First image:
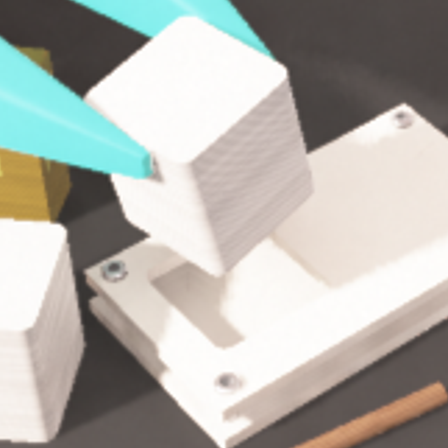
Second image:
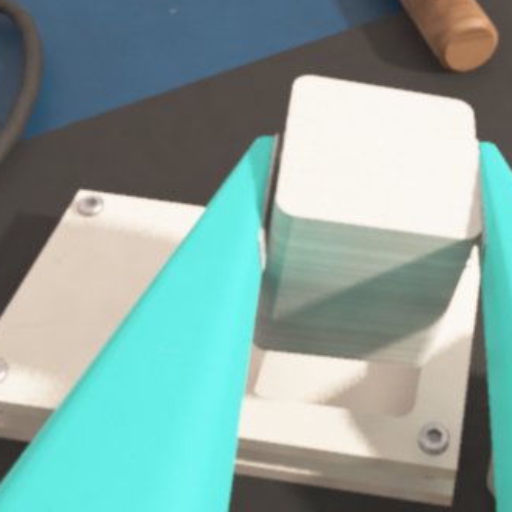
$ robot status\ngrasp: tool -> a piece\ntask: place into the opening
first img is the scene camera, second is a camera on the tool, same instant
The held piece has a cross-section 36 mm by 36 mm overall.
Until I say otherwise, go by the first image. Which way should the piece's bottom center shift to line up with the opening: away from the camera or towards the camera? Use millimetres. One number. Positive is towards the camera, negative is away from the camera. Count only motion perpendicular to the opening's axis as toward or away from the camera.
3.6
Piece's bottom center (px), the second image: (345, 284)
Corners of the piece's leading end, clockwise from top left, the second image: (270, 208), (427, 229), (429, 368), (248, 349)
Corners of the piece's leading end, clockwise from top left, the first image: (120, 214), (220, 127), (321, 187), (220, 280)
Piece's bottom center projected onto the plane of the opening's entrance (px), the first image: (226, 271)
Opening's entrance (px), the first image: (238, 280)
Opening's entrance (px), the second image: (347, 337)
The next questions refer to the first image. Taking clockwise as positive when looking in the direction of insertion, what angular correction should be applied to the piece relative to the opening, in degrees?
9°
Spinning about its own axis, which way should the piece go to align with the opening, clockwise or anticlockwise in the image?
It should go clockwise.
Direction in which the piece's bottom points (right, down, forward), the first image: [0.12, 0.64, 0.76]
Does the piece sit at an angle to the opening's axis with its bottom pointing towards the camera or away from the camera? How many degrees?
Away, 5°
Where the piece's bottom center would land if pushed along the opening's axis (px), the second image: (345, 354)
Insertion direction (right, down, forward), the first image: [-0.01, 0.72, 0.69]
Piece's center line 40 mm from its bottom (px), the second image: (383, 152)
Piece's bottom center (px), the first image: (220, 201)
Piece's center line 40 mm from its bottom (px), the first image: (184, 87)
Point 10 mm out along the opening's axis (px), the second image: (347, 310)
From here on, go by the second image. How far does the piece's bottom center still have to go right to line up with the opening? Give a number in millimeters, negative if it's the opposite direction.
0.5
